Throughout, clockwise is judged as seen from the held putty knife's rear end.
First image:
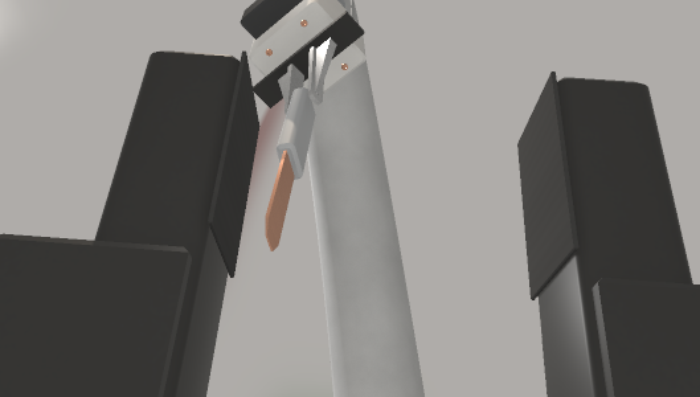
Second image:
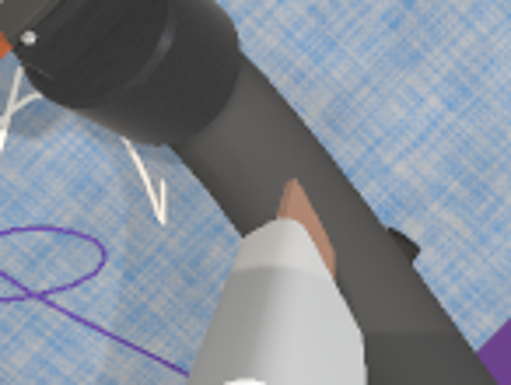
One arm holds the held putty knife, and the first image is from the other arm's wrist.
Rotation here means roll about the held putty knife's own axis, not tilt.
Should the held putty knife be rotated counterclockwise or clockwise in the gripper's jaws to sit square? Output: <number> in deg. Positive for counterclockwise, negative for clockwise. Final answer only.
-28
